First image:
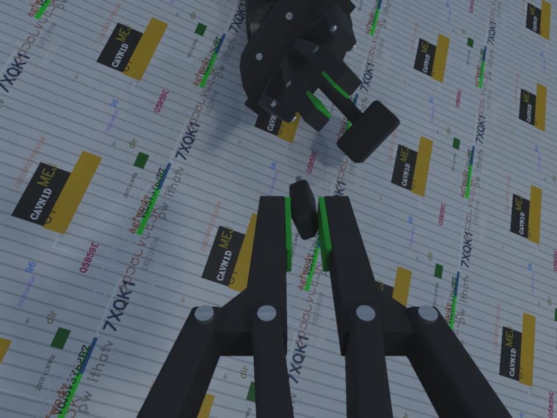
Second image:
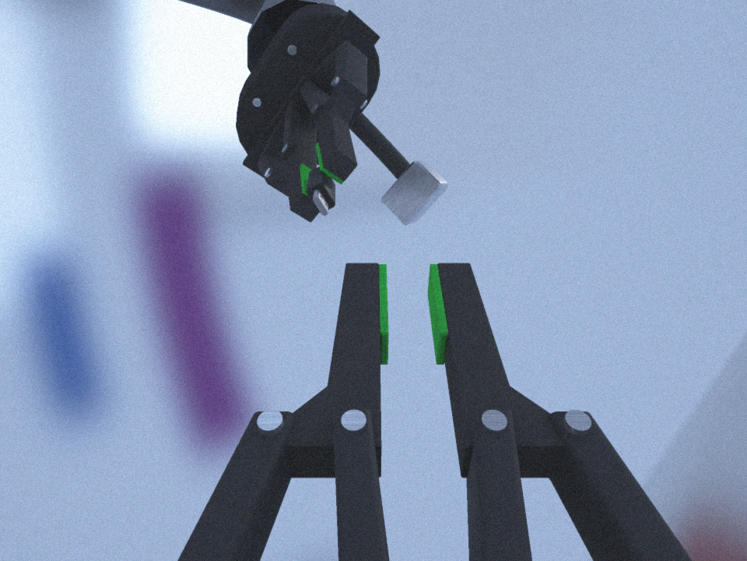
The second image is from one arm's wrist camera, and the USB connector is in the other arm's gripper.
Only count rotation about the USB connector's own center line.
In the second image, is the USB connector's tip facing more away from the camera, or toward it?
Toward

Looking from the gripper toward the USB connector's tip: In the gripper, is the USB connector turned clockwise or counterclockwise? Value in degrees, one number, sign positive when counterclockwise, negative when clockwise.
23
